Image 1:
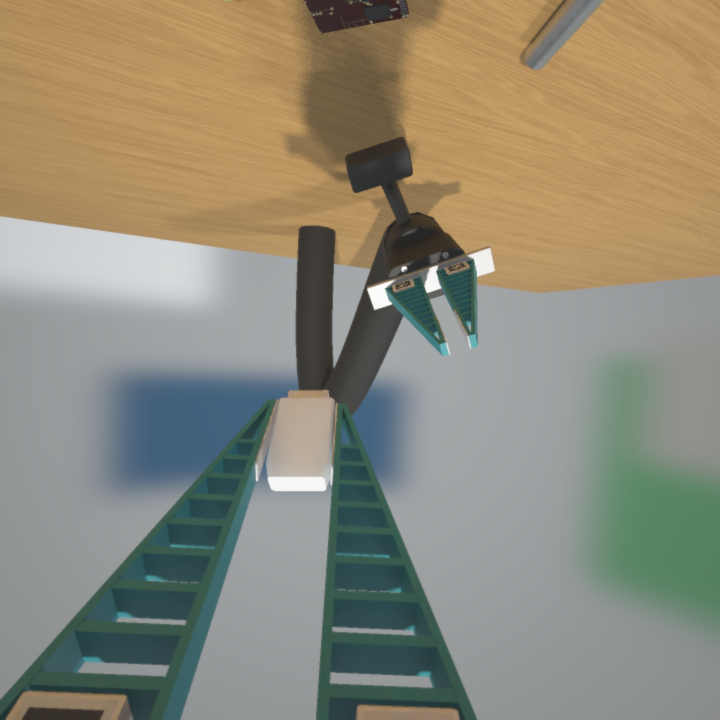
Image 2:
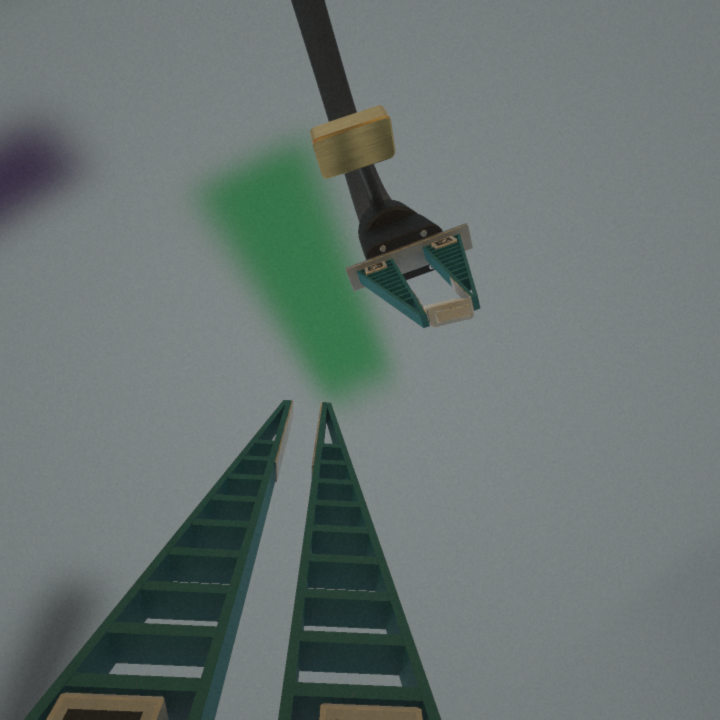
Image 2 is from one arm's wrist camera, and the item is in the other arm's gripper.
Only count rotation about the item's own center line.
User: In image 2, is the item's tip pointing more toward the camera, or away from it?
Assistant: toward
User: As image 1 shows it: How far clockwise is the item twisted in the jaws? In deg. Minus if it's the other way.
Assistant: -6
